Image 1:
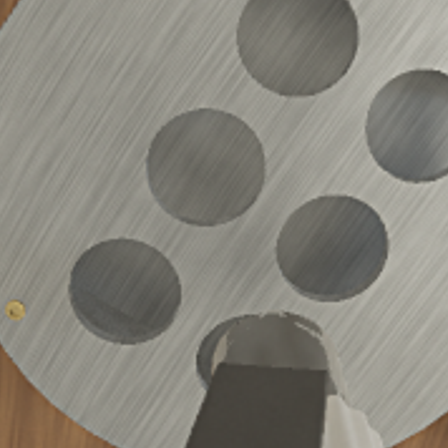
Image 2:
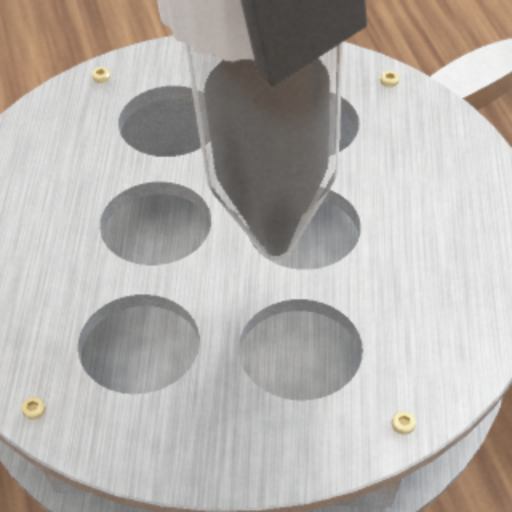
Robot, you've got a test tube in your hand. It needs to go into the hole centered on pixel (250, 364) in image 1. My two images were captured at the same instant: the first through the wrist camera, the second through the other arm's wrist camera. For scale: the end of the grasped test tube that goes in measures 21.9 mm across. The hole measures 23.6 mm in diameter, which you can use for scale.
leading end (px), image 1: [272, 321]
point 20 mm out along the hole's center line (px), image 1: [258, 414]
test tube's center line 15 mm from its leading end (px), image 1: [275, 357]
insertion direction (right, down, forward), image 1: [-0.25, -0.27, 0.93]
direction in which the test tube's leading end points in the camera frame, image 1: [-0.18, -0.25, 0.95]
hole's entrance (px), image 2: [300, 348]
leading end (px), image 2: [276, 249]
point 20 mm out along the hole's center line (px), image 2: [306, 276]
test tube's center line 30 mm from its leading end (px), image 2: [268, 114]
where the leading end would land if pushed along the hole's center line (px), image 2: [275, 287]
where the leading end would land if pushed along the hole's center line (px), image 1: [267, 299]

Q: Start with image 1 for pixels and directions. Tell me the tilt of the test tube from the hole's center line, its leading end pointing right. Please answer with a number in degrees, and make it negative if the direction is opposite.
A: 4

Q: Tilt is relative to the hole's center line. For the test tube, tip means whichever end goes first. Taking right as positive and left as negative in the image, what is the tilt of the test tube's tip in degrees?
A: 4°

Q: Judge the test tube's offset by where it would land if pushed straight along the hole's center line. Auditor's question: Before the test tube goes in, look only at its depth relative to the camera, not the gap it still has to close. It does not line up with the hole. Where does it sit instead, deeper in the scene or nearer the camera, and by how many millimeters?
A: Nearer the camera, 14.3 mm

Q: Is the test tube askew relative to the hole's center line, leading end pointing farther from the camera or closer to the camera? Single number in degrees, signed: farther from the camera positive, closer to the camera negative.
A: 1
